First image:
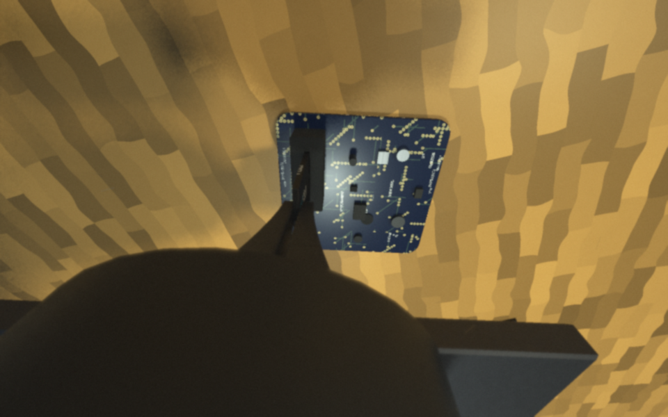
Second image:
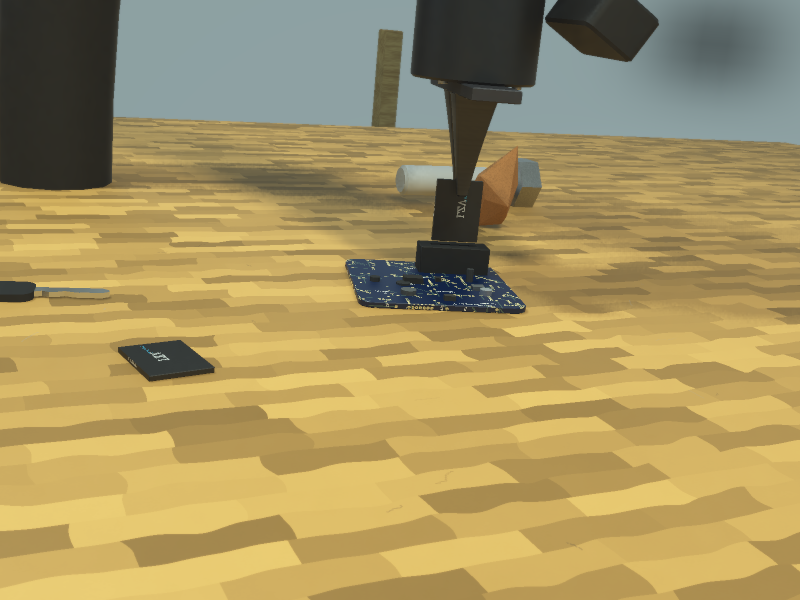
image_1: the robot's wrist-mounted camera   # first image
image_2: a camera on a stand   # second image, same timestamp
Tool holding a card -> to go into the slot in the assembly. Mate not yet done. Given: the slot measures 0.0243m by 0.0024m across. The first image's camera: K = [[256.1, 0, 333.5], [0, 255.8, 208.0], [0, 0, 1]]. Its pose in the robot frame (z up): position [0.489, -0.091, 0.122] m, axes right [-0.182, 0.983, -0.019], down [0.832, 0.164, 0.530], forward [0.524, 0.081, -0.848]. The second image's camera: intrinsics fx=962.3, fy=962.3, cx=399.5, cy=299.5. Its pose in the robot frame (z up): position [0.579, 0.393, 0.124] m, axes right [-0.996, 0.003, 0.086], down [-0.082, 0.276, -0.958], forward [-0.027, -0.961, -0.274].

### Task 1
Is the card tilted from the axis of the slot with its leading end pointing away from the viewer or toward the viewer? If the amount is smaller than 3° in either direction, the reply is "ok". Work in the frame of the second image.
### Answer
ok
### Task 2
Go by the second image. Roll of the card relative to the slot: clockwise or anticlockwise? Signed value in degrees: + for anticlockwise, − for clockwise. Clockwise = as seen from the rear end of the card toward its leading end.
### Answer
0
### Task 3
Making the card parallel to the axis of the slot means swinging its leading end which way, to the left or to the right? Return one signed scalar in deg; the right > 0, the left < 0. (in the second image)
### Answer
0
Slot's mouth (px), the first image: (307, 177)
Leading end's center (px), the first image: (306, 179)
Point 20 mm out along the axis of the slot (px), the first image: (301, 199)
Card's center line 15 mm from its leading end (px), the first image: (302, 195)
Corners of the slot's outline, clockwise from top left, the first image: (304, 151), (309, 151), (310, 200), (305, 200)
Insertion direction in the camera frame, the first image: [0.02, -0.53, 0.85]
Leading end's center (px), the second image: (454, 241)
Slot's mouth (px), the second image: (453, 244)
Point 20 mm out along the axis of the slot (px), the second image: (457, 207)
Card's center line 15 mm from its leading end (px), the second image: (456, 212)
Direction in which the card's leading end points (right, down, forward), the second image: [-0.09, 0.96, 0.27]
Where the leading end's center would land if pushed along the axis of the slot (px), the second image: (453, 244)
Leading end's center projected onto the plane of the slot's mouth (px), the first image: (307, 177)
